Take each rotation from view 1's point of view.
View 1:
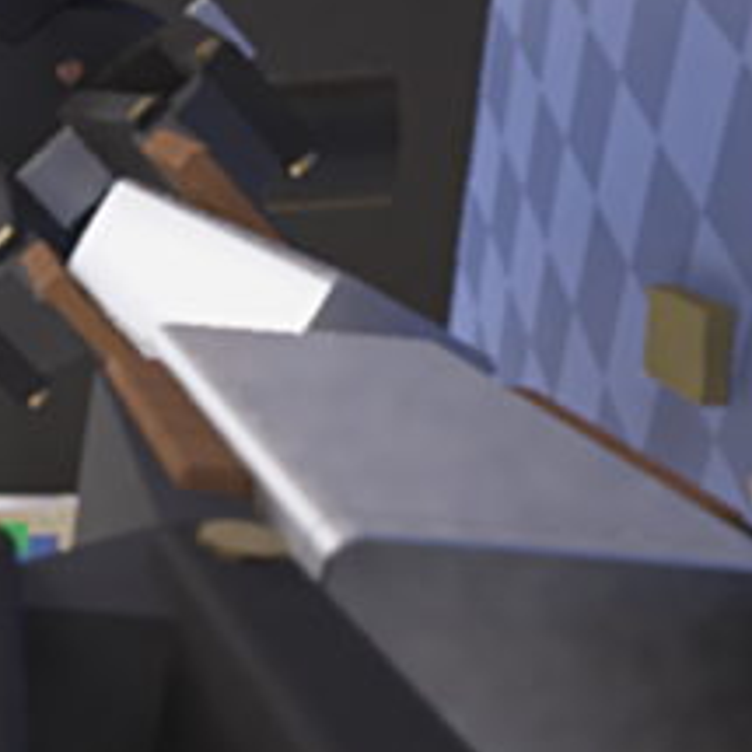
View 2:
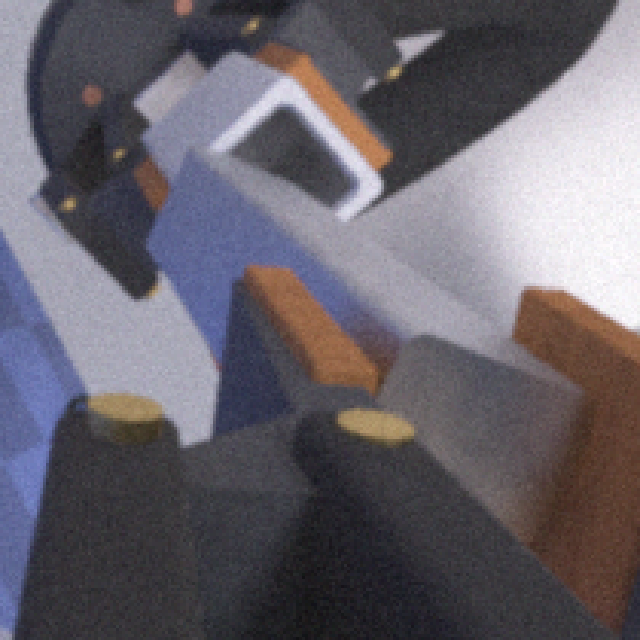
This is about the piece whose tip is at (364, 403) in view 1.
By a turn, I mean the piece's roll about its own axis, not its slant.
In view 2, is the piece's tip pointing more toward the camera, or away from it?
away

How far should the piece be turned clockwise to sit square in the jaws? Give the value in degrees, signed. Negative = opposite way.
18
